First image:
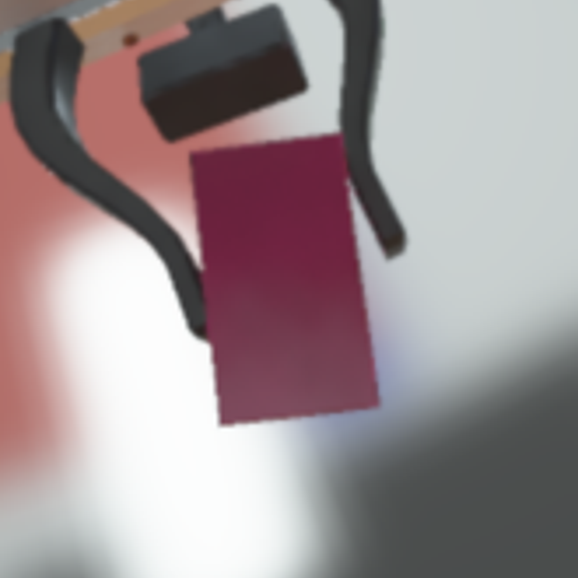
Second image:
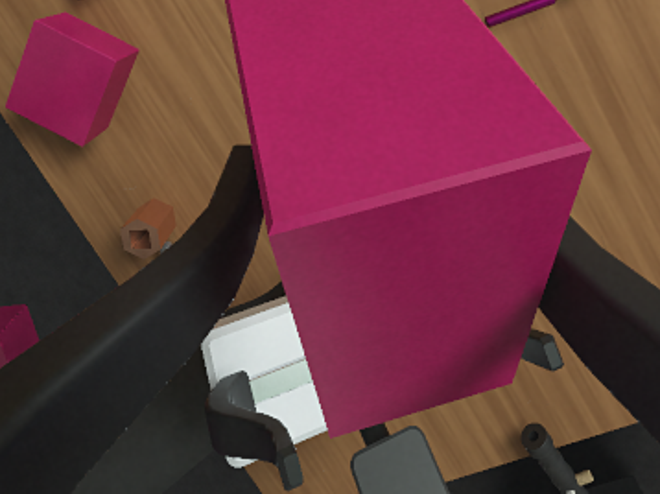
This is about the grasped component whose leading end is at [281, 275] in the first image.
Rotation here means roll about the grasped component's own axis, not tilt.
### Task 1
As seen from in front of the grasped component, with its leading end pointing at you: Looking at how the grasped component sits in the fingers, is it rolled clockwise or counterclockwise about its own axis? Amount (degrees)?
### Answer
Clockwise, 17°
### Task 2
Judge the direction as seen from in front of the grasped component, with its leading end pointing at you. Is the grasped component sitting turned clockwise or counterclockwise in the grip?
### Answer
Clockwise
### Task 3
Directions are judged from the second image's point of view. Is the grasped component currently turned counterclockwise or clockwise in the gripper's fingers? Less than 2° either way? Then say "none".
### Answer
Counterclockwise
